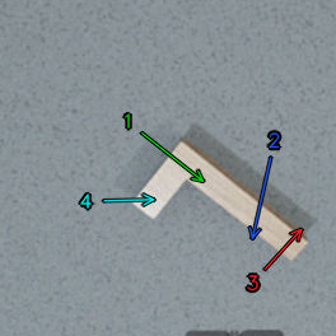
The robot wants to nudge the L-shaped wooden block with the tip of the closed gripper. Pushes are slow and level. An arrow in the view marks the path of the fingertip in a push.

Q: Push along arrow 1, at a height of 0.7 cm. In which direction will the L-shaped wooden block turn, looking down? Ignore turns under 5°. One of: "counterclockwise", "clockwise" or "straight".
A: straight

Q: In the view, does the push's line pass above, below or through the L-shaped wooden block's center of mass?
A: Through it

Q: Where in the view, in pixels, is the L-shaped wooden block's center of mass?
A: (219, 196)

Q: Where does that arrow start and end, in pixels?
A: From (141, 132) to (202, 180)
